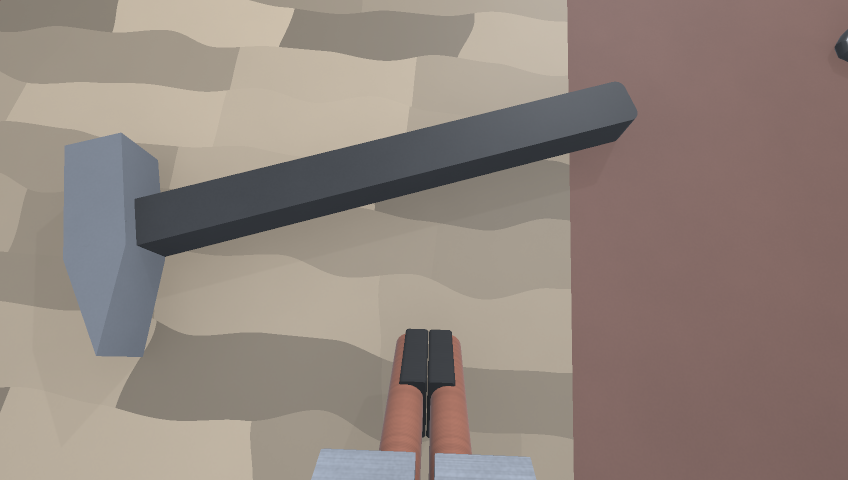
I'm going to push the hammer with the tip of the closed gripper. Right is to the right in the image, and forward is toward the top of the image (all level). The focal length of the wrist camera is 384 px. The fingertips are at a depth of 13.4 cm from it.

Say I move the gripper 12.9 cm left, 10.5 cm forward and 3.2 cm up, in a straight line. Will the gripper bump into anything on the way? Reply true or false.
false

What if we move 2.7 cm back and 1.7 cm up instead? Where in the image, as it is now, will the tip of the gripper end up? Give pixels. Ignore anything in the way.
[428, 452]

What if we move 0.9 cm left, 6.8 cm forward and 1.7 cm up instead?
[402, 157]
